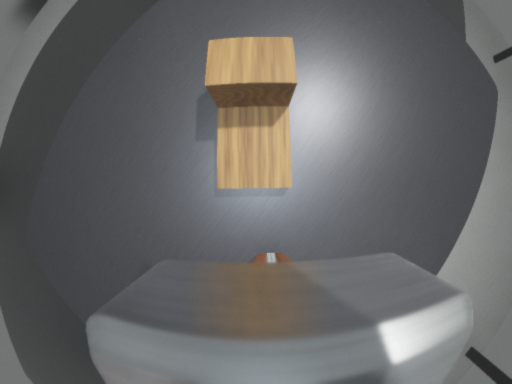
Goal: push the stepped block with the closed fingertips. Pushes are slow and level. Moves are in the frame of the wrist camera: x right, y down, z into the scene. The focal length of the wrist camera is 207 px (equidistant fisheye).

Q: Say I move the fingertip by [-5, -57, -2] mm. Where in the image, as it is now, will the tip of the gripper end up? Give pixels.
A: [263, 170]

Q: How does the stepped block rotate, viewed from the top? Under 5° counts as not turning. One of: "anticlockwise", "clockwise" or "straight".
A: straight
